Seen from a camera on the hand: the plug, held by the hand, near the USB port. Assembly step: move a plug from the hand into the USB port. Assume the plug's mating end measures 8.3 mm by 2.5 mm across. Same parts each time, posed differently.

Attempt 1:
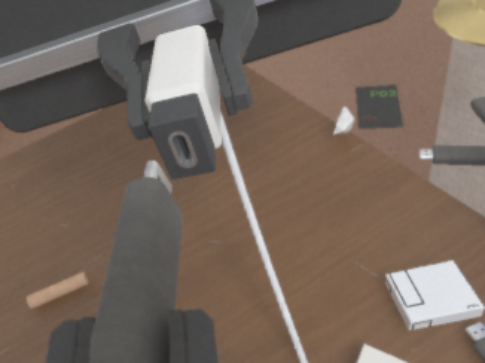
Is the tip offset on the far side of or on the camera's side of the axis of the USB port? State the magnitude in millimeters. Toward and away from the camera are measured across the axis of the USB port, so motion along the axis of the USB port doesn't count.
1.2 mm to the camera's side
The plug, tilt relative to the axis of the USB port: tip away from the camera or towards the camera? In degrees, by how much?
0.4° away
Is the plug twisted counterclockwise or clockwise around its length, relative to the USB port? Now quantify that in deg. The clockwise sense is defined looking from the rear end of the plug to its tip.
7.0° counterclockwise

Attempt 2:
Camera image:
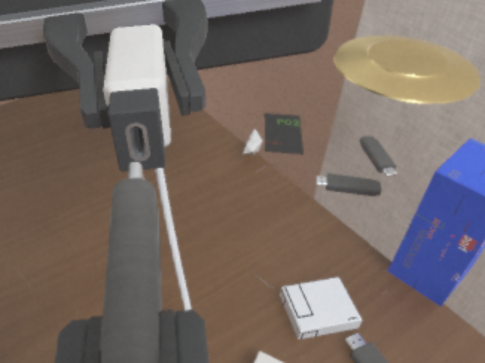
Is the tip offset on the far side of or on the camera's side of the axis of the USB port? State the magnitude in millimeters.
0.0 mm
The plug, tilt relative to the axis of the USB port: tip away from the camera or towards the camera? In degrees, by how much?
0.0°
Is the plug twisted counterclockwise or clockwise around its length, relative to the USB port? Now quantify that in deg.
0.0°

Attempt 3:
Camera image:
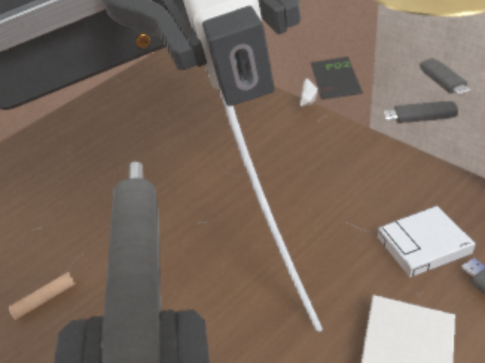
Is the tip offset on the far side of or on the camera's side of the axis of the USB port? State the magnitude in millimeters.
10.7 mm to the far side
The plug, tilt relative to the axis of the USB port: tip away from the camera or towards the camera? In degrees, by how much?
1.1° away
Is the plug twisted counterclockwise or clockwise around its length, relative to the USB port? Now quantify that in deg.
14.4° clockwise

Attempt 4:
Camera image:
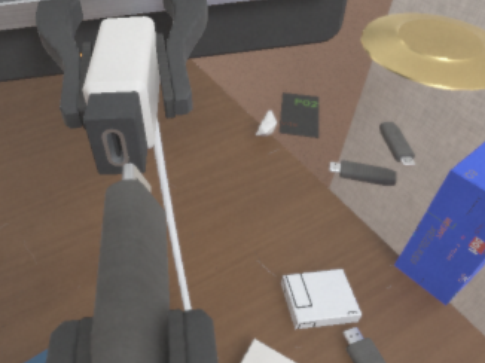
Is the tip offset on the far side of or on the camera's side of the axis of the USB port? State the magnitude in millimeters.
0.1 mm to the far side
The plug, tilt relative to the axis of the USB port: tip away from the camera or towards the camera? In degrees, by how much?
4.9° away
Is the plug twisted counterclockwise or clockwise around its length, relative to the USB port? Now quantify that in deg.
22.8° counterclockwise

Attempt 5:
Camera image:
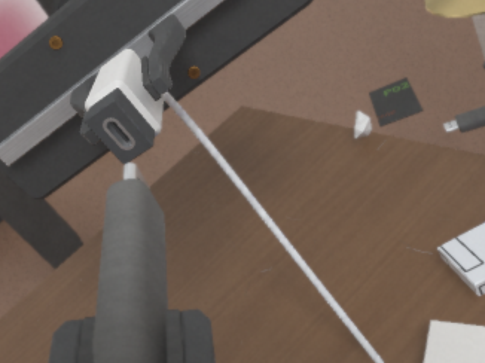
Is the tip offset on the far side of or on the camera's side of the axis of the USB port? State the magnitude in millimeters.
7.2 mm to the camera's side
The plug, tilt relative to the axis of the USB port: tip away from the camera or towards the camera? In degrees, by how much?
8.6° towards
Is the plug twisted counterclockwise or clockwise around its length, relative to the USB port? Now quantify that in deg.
14.6° clockwise

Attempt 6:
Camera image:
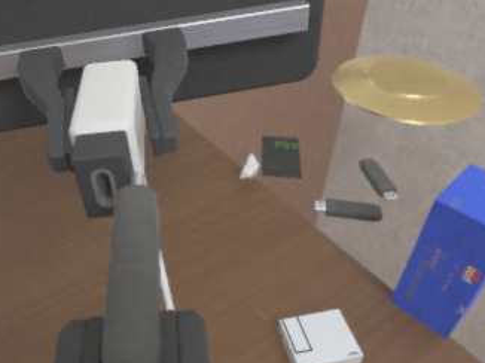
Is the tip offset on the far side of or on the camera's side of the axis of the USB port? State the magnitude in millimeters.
1.3 mm to the camera's side
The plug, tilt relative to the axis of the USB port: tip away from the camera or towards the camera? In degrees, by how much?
2.5° away
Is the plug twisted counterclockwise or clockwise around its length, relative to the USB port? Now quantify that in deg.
3.9° clockwise

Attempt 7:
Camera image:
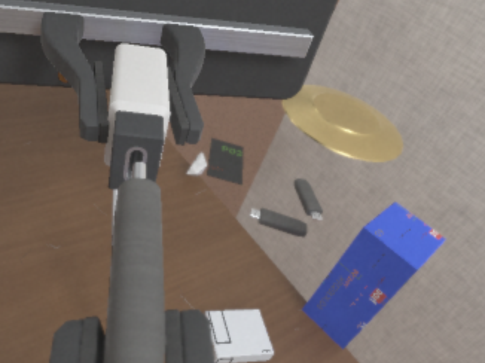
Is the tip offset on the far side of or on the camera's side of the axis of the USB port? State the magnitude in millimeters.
4.2 mm to the camera's side
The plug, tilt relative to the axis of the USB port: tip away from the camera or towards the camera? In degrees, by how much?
0.0°
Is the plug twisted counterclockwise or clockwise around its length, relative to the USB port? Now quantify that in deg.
0.5° clockwise

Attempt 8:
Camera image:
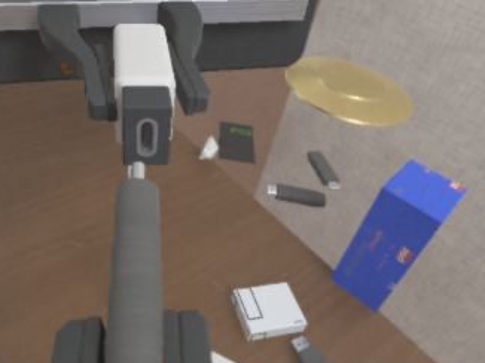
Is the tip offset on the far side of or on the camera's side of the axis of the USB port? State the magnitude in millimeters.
0.4 mm to the camera's side
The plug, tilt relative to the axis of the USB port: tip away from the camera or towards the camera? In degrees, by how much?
0.2° away
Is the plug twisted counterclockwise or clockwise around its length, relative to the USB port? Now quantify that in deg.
1.5° clockwise
